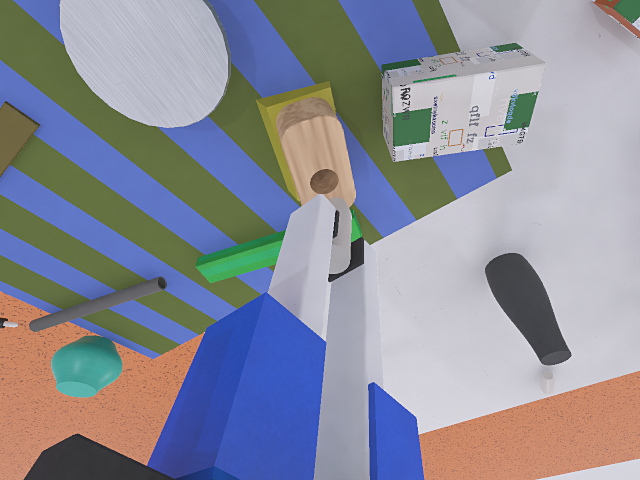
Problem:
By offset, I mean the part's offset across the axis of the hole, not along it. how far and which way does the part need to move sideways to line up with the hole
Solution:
1.0 mm left
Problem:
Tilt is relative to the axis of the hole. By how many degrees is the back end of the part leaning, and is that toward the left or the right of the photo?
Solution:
14.1°, toward the left.
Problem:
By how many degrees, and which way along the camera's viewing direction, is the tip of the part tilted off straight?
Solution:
10.1° away from the camera
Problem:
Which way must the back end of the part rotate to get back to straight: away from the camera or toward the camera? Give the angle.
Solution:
Away from the camera, 10.1°
